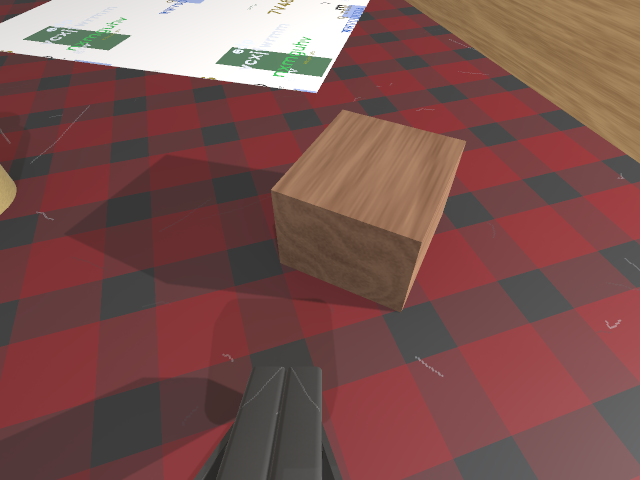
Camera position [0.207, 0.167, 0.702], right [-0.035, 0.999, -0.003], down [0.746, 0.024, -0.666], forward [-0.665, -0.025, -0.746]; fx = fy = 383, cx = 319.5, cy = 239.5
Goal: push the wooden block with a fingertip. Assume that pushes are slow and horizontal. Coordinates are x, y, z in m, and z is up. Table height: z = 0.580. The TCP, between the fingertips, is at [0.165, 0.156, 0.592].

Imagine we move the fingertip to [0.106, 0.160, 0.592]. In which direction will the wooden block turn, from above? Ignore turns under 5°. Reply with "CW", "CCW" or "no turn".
CW

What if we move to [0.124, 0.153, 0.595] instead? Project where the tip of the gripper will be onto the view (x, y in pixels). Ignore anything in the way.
[290, 264]

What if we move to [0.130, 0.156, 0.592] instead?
[296, 282]

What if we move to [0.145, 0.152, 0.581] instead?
[284, 336]
